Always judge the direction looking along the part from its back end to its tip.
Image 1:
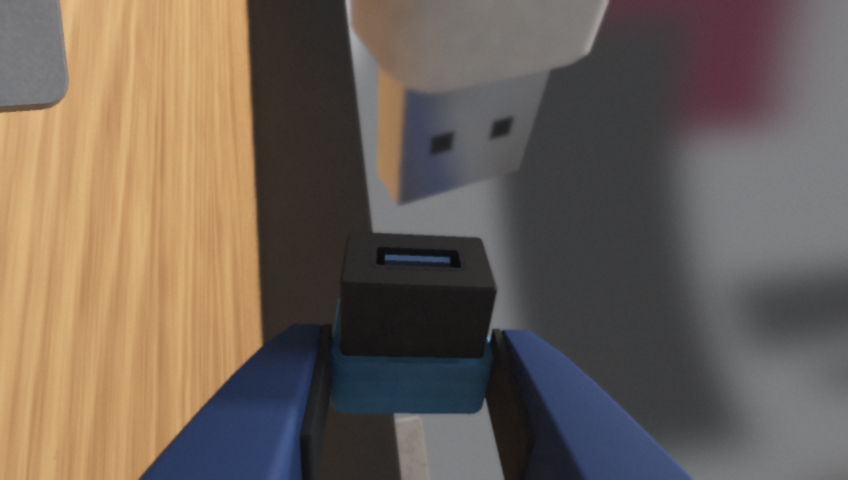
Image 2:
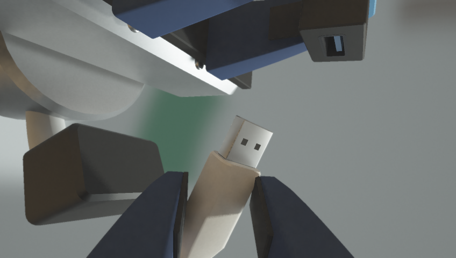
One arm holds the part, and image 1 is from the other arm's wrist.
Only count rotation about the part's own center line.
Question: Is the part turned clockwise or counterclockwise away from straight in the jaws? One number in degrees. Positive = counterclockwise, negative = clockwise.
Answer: -30
